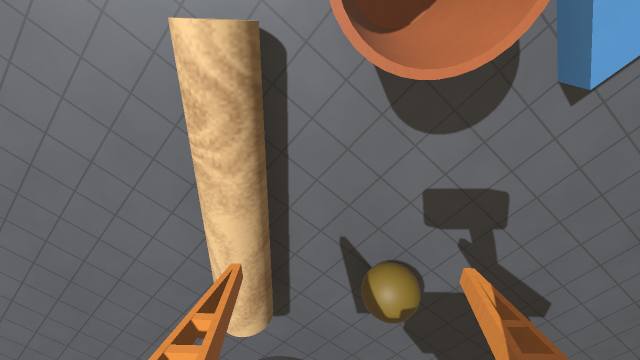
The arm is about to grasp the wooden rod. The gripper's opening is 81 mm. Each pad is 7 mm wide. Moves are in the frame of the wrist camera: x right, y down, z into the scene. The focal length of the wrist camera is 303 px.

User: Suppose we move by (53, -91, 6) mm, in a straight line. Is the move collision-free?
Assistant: No.

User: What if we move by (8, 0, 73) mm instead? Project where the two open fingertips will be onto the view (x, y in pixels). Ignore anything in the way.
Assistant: (285, 235) and (418, 237)

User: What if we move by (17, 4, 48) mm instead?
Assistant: (297, 251) and (451, 254)

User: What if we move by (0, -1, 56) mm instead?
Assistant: (268, 239) and (414, 241)

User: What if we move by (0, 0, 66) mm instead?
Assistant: (270, 237) and (409, 239)

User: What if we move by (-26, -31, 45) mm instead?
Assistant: (213, 184) and (369, 186)

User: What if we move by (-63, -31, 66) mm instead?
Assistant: (164, 184) and (301, 186)

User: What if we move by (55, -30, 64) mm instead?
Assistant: (365, 186) and (505, 188)
